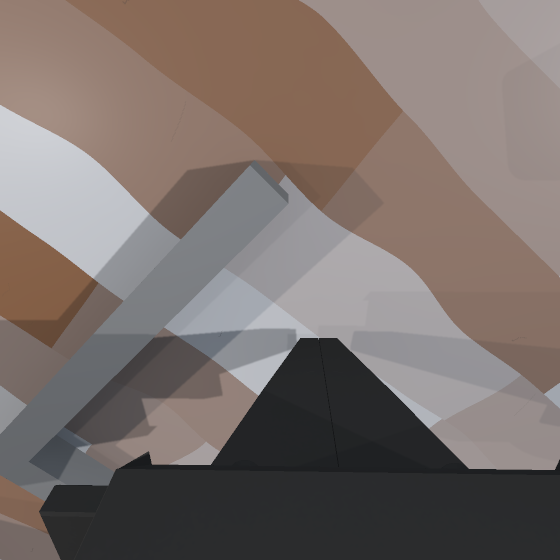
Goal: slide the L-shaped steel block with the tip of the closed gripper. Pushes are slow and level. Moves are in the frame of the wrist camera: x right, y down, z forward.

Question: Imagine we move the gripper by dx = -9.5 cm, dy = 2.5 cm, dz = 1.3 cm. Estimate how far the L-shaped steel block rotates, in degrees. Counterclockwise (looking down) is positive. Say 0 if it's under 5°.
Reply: 0
